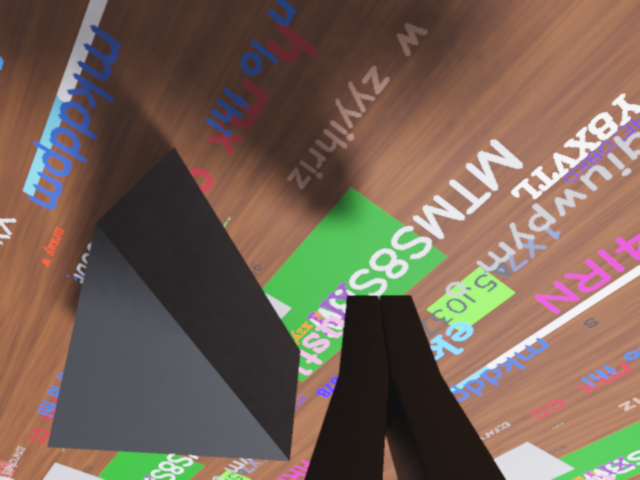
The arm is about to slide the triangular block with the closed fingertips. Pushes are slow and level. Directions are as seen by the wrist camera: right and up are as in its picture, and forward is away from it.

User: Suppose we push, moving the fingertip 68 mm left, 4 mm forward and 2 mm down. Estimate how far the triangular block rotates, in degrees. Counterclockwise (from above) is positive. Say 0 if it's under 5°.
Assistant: 36

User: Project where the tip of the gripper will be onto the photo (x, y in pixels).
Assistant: (113, 327)

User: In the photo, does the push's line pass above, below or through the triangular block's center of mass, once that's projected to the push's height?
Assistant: Above it

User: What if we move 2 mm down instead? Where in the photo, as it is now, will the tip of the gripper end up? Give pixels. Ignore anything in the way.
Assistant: (376, 330)
